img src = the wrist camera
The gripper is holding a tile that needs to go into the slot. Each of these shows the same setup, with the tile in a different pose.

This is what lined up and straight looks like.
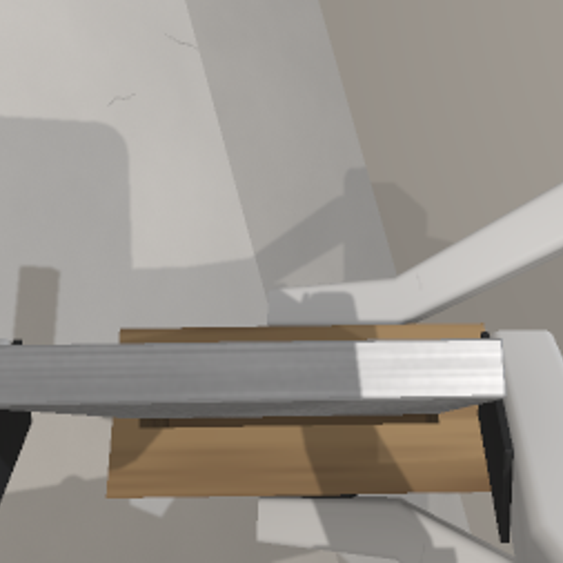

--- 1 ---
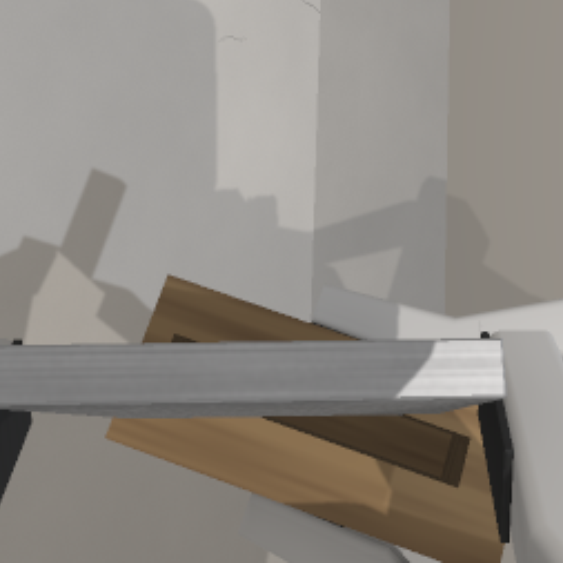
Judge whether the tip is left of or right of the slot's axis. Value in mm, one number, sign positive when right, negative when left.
-4.0
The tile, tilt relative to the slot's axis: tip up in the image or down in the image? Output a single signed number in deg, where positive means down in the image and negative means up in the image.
1
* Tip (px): (284, 399)

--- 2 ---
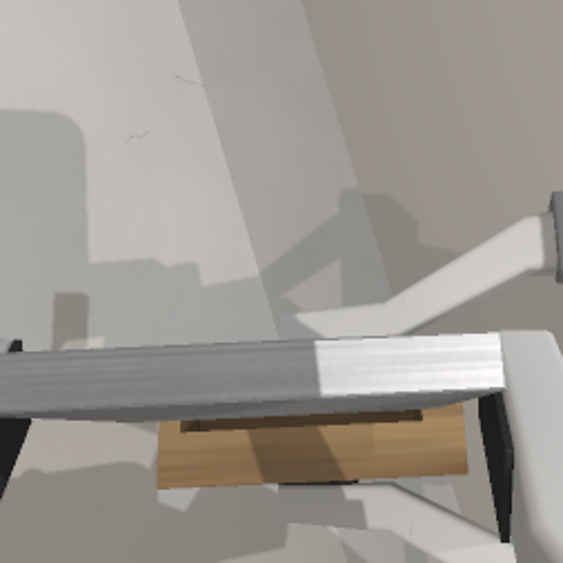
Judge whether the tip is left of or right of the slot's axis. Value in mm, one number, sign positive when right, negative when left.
-0.1
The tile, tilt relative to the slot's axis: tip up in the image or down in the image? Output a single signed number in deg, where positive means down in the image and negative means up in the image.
0
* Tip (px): (284, 398)

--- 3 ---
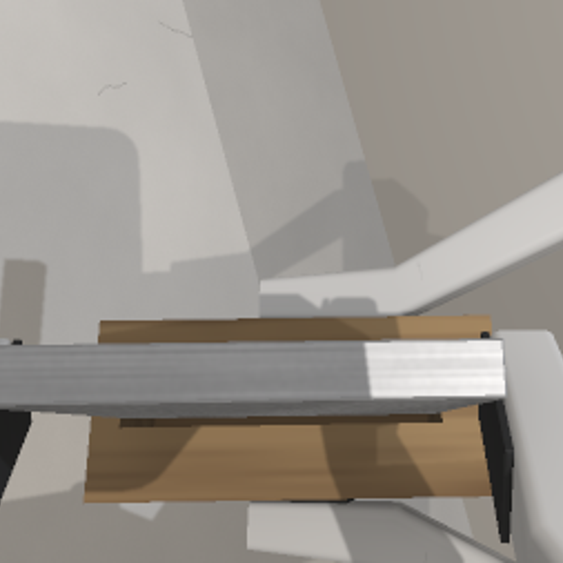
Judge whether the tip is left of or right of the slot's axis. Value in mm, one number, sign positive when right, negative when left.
0.1
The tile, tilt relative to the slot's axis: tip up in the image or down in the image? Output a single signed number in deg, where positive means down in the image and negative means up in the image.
0
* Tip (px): (281, 398)

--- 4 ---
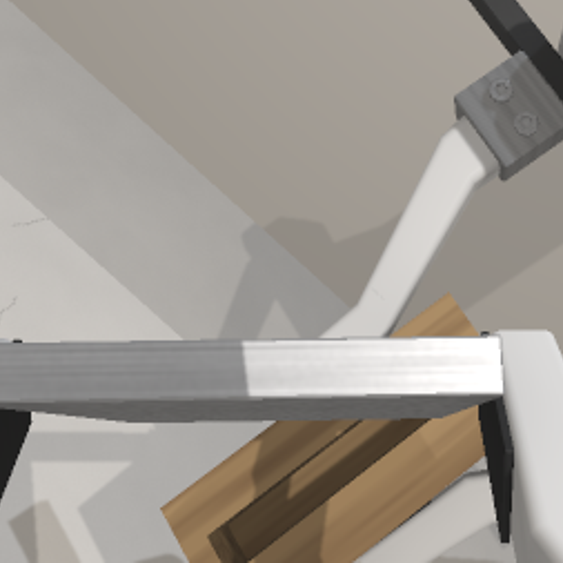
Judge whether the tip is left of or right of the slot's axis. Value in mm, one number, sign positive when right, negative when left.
-6.9
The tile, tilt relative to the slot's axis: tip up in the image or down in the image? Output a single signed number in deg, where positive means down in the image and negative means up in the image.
0
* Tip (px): (288, 403)

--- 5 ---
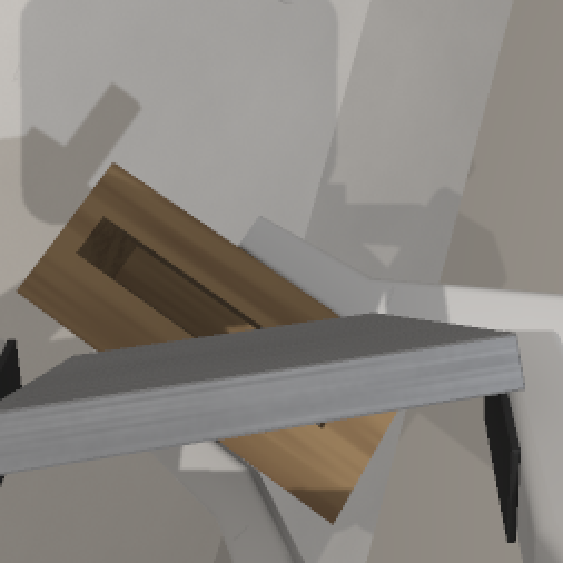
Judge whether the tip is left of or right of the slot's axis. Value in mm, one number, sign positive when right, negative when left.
4.0
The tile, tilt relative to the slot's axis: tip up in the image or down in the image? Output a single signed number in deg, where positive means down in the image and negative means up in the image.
-7
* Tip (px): (229, 349)

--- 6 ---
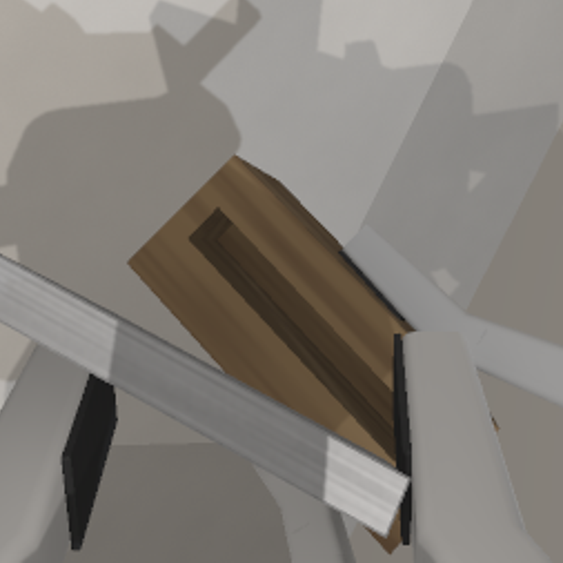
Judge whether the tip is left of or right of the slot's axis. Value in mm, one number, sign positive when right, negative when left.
-8.4
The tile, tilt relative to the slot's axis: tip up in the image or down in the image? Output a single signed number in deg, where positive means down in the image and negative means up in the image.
9
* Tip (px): (239, 399)
